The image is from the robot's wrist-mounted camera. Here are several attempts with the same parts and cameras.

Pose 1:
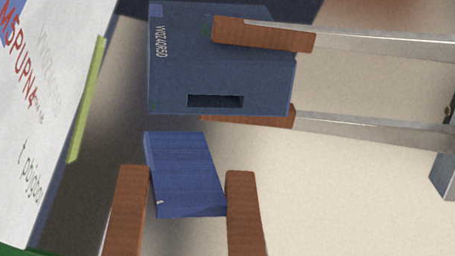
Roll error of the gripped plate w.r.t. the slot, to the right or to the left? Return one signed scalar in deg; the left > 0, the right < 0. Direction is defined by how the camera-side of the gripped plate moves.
-3

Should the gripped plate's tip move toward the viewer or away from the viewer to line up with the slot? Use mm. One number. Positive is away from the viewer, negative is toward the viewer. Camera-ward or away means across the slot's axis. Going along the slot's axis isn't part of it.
2.7

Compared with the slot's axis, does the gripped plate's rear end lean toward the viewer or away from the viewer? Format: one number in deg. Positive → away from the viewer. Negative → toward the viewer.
1

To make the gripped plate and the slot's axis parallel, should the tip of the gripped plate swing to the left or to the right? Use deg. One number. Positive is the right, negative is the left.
5

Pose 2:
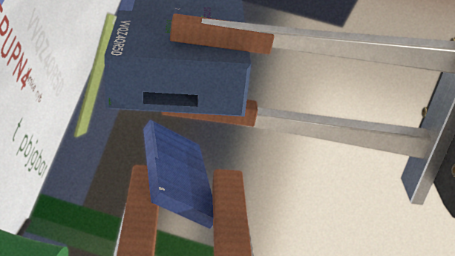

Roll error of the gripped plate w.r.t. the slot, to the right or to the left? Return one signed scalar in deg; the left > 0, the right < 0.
-32

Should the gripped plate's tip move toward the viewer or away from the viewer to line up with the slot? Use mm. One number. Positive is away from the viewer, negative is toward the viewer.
3.1

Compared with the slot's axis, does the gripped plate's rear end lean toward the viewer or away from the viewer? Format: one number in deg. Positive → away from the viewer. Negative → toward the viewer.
-5

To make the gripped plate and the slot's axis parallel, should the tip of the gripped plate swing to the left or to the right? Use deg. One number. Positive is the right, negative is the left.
8

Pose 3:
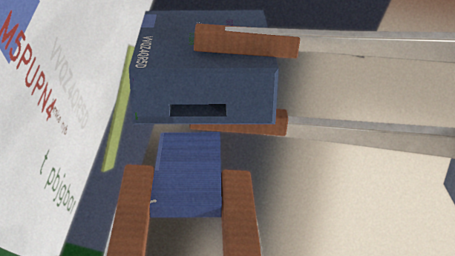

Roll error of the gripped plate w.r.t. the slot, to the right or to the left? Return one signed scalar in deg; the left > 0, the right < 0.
1

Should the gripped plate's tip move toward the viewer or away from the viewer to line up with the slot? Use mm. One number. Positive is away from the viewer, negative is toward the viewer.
1.8

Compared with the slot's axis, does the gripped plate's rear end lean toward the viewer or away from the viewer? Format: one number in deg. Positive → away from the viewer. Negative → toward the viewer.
0

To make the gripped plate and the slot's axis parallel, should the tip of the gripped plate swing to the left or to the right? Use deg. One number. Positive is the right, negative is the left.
-1

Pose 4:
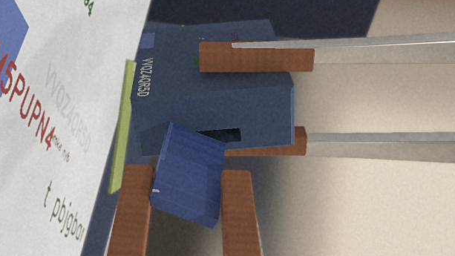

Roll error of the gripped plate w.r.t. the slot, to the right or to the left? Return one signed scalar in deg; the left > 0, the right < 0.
-26

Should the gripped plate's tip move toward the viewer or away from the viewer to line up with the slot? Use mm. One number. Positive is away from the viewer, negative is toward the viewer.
1.4

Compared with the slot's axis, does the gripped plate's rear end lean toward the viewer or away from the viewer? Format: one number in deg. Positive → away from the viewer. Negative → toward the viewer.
0

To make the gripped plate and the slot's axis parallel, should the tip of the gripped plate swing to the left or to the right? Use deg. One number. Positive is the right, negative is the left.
-6

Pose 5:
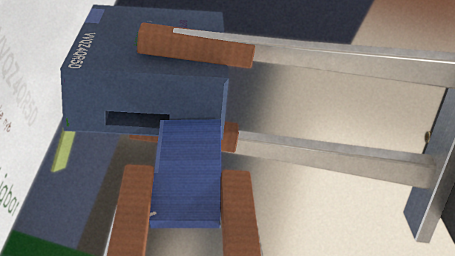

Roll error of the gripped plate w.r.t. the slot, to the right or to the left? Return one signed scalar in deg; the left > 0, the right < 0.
7

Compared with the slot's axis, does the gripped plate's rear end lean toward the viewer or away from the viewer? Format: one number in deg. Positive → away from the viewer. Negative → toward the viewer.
16

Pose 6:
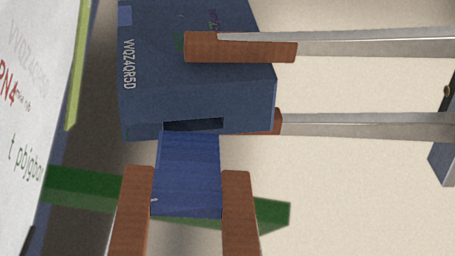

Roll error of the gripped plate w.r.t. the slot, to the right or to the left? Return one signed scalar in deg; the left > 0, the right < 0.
-4

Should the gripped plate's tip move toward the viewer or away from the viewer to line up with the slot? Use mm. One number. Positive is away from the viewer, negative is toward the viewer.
2.4

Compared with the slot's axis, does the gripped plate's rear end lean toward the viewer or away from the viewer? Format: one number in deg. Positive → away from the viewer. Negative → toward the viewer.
-11

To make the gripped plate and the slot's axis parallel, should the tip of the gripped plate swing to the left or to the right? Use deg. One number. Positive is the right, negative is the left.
-6

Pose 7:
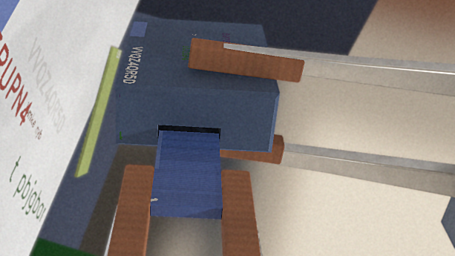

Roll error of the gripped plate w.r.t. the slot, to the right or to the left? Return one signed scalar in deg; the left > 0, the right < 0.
0

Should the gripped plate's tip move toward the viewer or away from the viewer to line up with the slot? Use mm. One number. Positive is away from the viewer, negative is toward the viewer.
0.0

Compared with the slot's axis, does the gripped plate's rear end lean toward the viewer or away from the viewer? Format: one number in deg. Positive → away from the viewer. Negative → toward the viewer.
0

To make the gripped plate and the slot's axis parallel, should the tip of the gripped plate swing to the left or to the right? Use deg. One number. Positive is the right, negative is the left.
0

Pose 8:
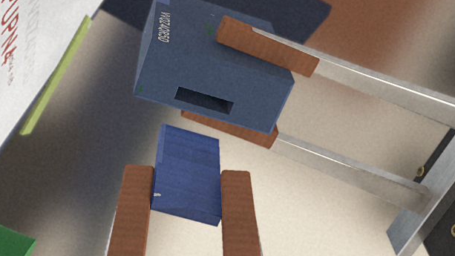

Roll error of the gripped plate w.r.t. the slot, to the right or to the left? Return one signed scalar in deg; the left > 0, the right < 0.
1

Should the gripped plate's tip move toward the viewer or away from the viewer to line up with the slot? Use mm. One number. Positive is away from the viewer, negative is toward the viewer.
-2.9

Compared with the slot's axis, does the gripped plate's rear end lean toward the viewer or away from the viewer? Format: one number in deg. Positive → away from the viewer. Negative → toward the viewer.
2

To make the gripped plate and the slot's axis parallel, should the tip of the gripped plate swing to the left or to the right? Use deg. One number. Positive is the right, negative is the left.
-2
